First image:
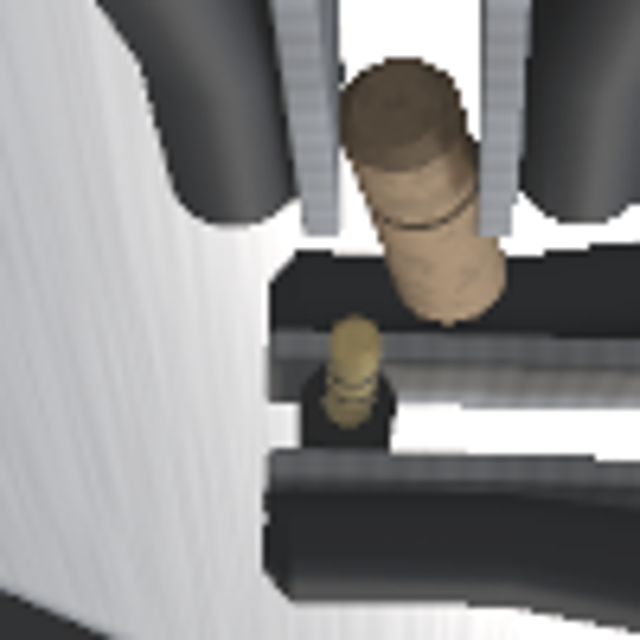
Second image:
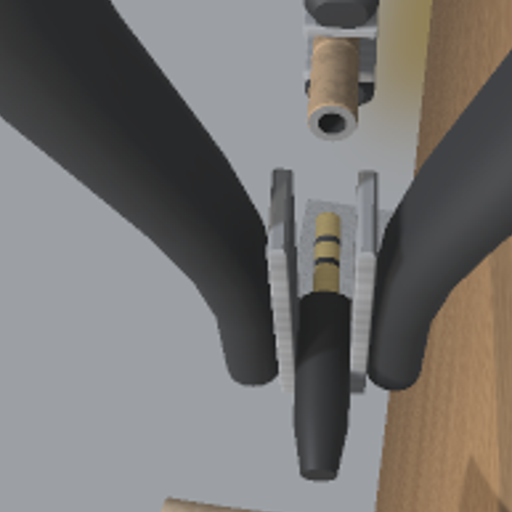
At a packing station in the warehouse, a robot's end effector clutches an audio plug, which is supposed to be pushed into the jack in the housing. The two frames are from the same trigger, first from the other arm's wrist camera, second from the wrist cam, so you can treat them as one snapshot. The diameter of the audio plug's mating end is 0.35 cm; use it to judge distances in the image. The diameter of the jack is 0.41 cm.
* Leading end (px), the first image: [356, 339]
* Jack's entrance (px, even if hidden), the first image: [451, 271]
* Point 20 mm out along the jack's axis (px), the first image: [485, 378]
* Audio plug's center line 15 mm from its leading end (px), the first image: [347, 409]
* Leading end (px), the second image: [328, 216]
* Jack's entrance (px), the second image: [332, 123]
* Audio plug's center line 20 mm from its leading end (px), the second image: [324, 343]
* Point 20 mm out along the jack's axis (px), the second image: [326, 222]
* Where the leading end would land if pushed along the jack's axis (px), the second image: [331, 163]
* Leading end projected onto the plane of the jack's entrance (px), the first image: [328, 277]
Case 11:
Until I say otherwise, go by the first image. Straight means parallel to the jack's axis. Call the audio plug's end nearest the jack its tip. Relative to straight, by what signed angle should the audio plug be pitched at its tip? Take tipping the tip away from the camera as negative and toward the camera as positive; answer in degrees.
-4°
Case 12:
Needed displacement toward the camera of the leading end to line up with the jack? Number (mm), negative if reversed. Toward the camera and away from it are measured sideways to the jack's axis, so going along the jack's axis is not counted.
+2.7
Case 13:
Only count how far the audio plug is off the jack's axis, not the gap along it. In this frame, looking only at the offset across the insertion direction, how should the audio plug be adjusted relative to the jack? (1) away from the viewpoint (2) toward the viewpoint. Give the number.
2
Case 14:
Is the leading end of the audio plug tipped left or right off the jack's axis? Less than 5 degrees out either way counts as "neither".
Right
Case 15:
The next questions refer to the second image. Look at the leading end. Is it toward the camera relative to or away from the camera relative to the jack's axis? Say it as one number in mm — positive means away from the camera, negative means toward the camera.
+7.8
